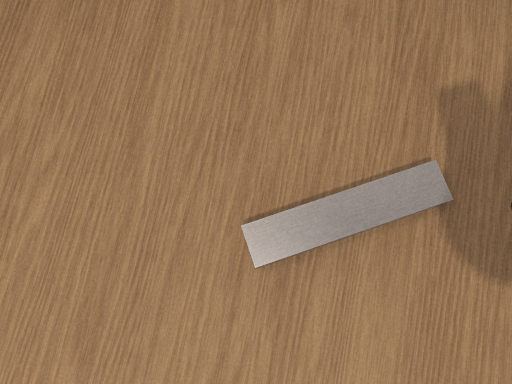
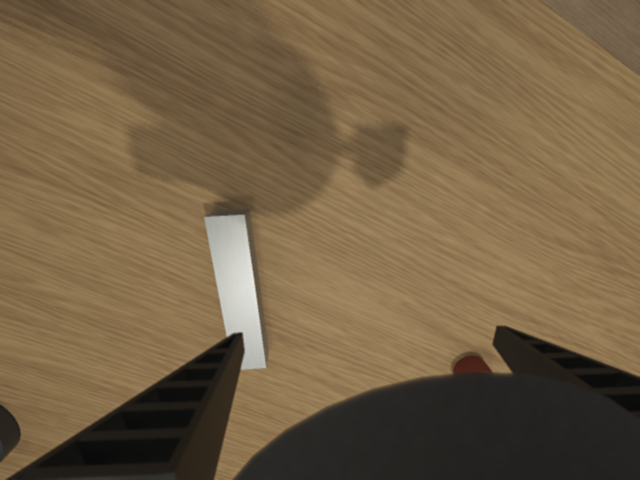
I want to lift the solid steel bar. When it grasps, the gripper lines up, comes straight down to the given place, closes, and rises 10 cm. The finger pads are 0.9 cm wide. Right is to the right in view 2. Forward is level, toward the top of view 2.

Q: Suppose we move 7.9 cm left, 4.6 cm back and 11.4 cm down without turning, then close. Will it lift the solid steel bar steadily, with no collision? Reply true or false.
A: true
